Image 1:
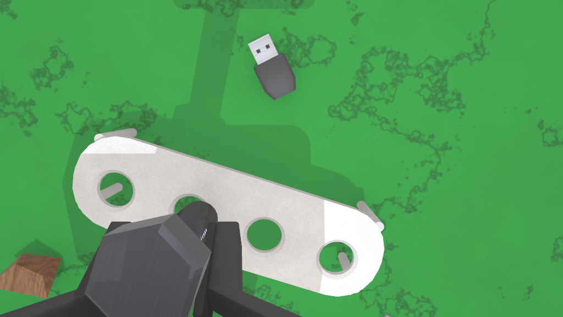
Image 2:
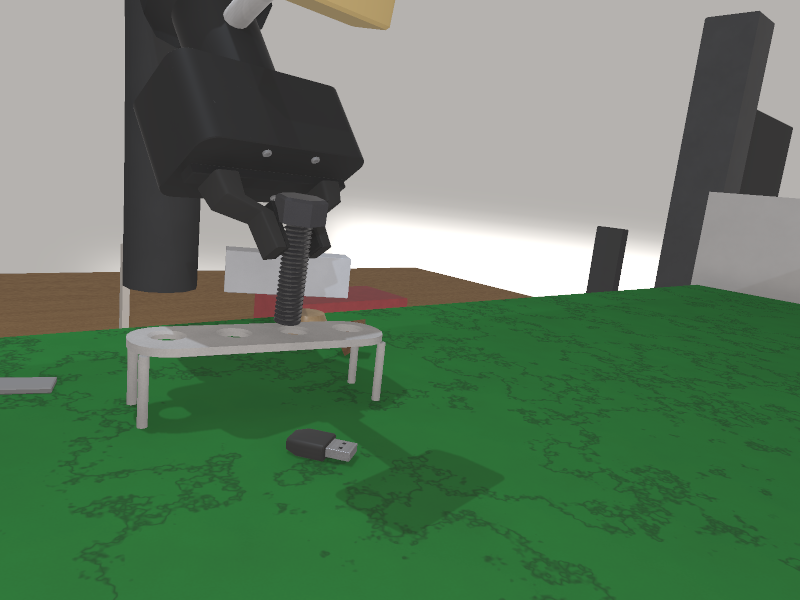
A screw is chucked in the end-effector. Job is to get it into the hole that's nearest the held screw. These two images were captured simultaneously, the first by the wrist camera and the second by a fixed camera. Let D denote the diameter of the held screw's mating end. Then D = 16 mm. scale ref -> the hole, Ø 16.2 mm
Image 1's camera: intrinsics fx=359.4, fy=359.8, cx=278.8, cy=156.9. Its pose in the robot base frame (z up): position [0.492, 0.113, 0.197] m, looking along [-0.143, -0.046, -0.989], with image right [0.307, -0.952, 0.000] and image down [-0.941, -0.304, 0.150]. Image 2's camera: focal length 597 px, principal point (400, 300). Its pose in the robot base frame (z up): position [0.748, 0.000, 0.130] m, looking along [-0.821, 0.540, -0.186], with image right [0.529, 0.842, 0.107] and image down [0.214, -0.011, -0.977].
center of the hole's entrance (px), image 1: (189, 214)
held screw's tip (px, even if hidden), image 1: (199, 218)
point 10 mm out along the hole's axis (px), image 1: (183, 221)
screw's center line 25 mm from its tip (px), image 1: (186, 232)
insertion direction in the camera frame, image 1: [0.00, -0.15, 0.99]
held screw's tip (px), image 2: (287, 321)
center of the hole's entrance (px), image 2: (294, 330)
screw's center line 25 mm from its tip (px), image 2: (292, 279)
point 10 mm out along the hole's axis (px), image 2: (295, 313)
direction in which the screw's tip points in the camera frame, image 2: [-0.17, 0.95, 0.28]
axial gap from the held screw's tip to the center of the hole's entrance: 6.0 mm
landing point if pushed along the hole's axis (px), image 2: (286, 331)
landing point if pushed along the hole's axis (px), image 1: (202, 214)
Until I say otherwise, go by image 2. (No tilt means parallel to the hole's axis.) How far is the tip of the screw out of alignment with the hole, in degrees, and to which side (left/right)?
3 degrees, left
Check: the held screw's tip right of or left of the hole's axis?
left
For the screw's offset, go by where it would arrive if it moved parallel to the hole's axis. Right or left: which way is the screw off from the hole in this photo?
It's off to the left.
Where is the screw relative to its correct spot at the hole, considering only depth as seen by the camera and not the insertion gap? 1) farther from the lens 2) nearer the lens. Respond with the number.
2
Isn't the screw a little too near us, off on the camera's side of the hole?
Yes
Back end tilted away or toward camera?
toward
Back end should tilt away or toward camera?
away
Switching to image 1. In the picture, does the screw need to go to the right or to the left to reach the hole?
It needs to go to the left.
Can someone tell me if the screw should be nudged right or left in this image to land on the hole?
It should be nudged left.
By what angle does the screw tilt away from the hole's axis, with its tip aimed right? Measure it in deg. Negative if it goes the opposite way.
-2
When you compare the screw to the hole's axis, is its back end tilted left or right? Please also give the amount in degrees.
2° right
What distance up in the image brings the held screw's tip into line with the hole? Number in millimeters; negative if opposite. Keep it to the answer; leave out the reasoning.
-0.1
